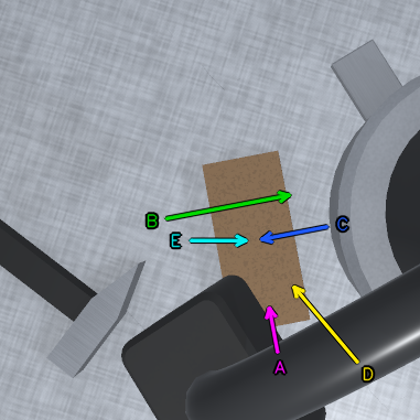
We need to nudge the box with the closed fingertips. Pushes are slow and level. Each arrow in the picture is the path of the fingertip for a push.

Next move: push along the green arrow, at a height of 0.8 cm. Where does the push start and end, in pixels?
From [166, 218] to [288, 195]

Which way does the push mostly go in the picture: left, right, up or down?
right

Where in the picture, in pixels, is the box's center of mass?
[256, 240]

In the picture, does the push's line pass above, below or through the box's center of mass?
Above it

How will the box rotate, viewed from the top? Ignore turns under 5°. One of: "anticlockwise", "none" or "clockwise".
clockwise
